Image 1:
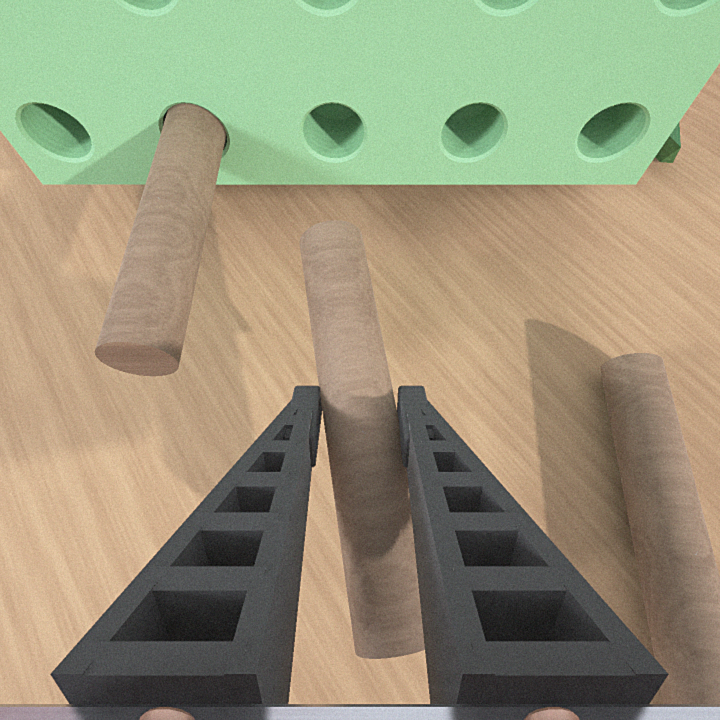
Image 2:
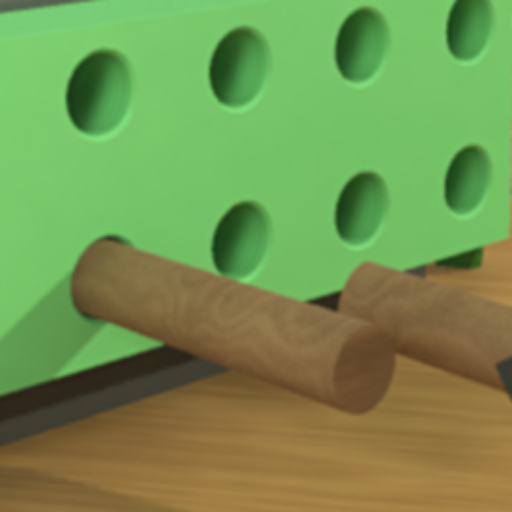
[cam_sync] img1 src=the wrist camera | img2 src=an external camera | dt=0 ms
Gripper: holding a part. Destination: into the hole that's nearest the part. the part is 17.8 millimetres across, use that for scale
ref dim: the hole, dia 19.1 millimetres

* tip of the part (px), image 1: [331, 240]
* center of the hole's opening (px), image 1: [333, 134]
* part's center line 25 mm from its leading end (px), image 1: [344, 319]
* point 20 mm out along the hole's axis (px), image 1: [331, 180]
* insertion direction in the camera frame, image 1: [0.00, -0.89, 0.46]
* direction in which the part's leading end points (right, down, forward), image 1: [-0.16, -0.92, 0.36]
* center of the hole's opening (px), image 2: [242, 242]
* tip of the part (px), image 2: [360, 299]
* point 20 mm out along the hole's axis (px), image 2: [302, 260]
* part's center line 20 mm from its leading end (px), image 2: [437, 325]
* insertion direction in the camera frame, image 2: [-0.62, -0.12, 0.77]
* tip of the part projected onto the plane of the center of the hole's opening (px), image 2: [242, 263]
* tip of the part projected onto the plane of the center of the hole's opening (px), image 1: [334, 148]
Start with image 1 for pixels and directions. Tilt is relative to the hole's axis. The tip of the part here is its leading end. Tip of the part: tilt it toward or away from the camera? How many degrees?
Away, 5.0°
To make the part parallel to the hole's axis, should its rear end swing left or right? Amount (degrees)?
9.7° left
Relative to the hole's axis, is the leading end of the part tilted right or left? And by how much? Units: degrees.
9.7° left
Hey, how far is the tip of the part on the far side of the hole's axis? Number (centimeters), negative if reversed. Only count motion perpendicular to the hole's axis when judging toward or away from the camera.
0.5
